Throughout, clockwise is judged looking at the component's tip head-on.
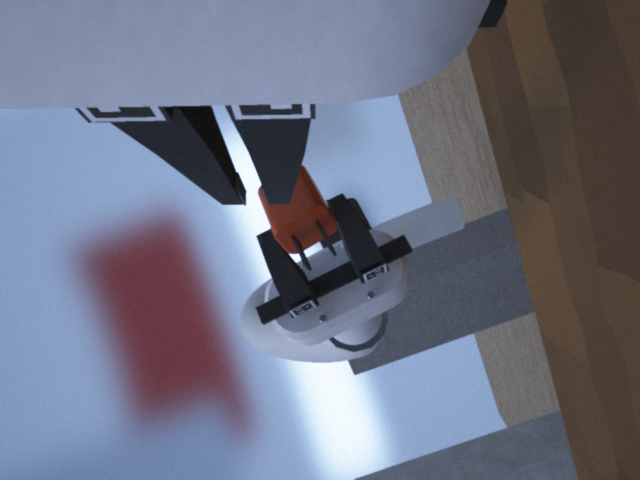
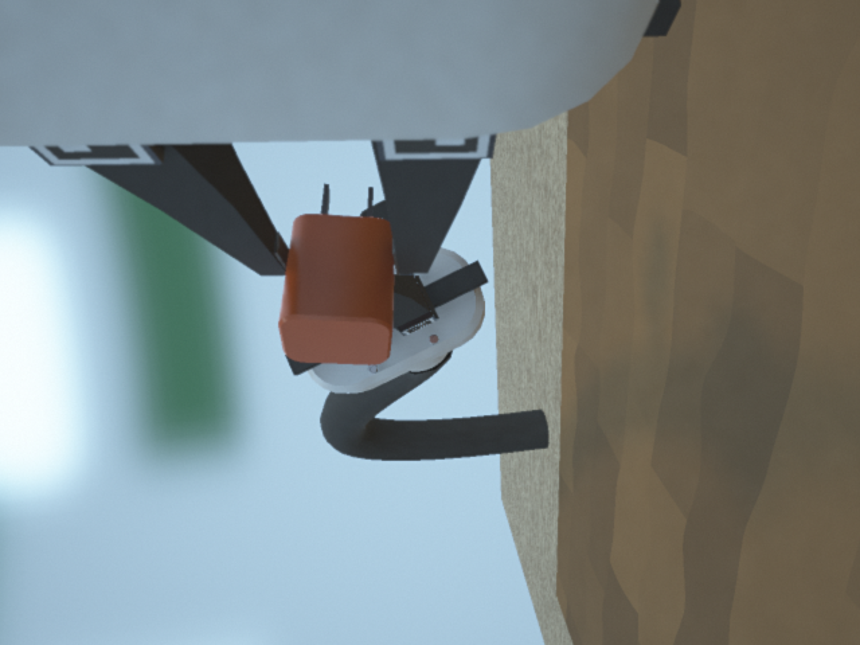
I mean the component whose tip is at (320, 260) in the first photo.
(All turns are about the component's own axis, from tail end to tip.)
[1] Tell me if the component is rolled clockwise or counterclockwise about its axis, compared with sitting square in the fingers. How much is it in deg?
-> counterclockwise, 7.0°

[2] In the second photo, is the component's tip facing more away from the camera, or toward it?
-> away
